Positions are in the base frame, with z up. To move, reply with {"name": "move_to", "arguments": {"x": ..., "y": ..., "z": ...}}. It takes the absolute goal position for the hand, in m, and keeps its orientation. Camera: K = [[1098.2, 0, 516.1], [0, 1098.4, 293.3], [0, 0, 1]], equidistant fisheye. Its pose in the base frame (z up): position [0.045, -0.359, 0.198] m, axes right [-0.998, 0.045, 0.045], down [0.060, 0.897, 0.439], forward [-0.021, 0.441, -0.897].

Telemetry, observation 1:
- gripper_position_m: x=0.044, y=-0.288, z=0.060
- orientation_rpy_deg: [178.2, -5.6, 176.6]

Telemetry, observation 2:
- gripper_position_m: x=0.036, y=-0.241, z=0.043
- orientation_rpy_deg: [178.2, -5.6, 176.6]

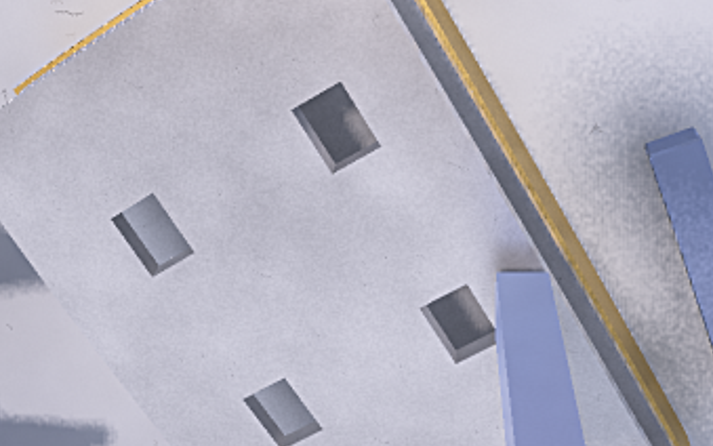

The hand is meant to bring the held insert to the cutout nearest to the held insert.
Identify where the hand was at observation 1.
x=0.044, y=-0.288, z=0.060
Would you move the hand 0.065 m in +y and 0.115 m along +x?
{"name": "move_to", "arguments": {"x": 0.151, "y": -0.176, "z": 0.043}}
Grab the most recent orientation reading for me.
[178.2, -5.6, 176.6]
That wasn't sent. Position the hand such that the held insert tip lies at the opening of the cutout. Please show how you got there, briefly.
Now at x=0.036, y=-0.241, z=0.043
Move by x=0.015, y=0.009, z=-0.007
x: 0.036 + 0.015 = 0.051
y: -0.241 + 0.009 = -0.232
z: 0.043 - 0.007 = 0.036
Answer: {"name": "move_to", "arguments": {"x": 0.051, "y": -0.232, "z": 0.036}}
